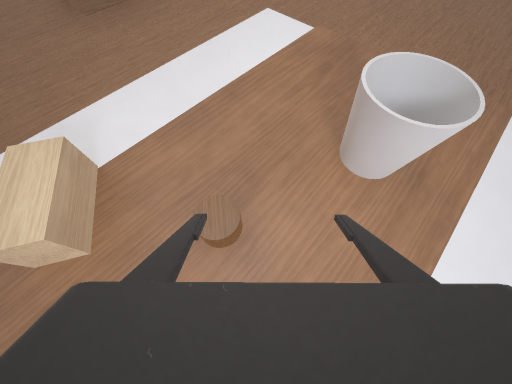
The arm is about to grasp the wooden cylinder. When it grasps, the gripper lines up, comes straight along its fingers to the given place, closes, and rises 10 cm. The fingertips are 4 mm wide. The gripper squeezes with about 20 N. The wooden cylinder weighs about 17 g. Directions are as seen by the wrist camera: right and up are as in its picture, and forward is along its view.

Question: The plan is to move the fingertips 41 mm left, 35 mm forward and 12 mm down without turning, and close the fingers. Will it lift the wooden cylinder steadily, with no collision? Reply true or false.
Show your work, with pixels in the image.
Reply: Open fingertips: (166, 225) and (267, 226)
Their height above the table: 17 mm
Way in: clear.
The fingers overlap it by 16 mm from their tips.
Width at the pads: 36 mm
Once gripped, the pads press on it about 15° from head-on.
Weight: about 17 g
Center of mass: (218, 221)
The pads can hold that.
Answer: true

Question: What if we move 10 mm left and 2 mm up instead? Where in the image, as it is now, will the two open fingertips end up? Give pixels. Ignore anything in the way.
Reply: (191, 212) and (318, 213)
